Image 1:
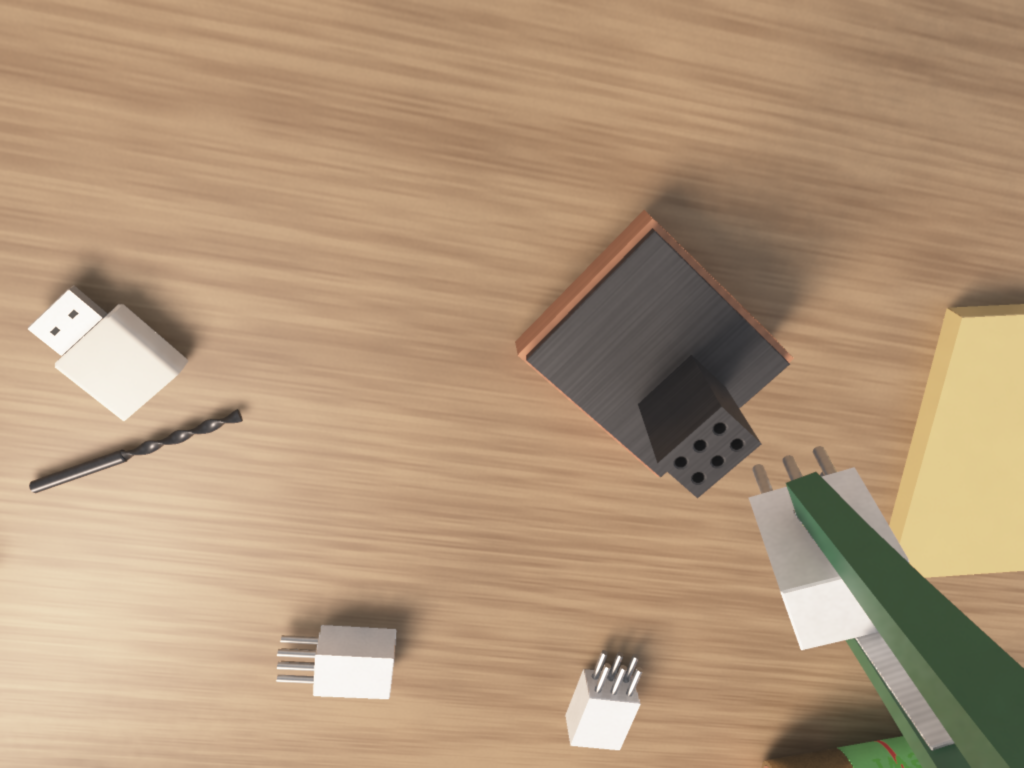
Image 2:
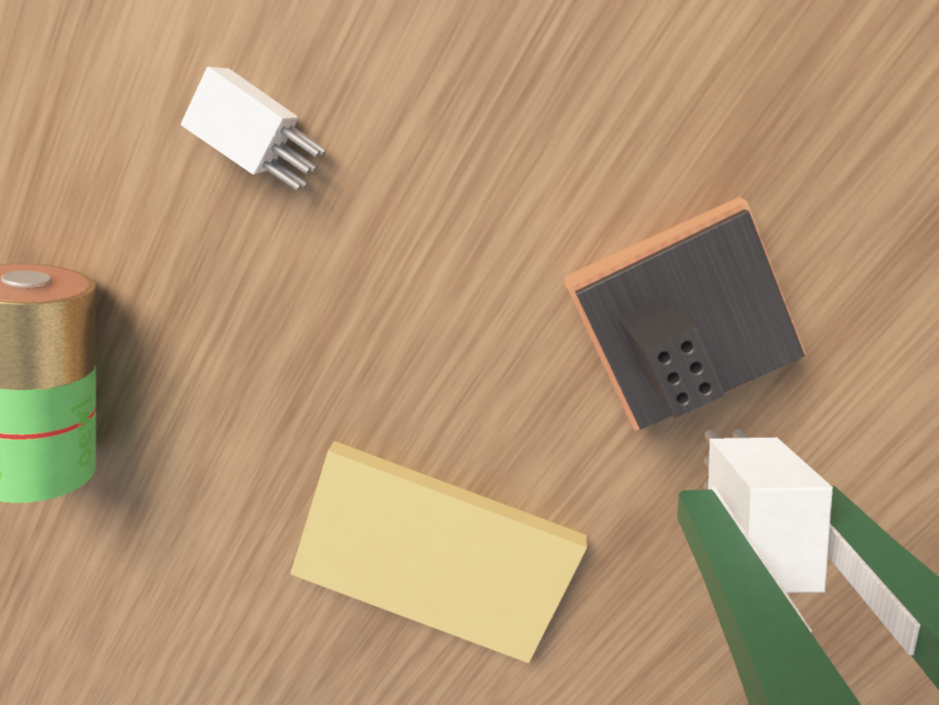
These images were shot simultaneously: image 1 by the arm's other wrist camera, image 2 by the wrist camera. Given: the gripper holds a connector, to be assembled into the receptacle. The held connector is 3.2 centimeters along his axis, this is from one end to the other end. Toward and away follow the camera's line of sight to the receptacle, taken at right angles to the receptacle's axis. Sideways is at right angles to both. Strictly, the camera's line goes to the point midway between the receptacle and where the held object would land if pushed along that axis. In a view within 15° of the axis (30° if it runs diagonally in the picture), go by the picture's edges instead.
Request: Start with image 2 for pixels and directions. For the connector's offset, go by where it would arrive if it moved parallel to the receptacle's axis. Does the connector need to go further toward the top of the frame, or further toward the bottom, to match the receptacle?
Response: Further toward the top
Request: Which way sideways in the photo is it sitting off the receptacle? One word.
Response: right
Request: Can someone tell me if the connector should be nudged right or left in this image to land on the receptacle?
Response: It should be nudged left.
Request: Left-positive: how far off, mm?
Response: -2.8 mm
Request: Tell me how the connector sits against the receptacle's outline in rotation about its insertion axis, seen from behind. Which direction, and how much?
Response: Clockwise, 24 degrees
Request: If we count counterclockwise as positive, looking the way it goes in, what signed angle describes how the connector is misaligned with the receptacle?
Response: -24°
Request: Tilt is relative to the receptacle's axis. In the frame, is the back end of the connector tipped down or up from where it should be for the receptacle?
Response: up
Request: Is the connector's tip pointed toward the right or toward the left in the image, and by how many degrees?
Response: Toward the right, 3°
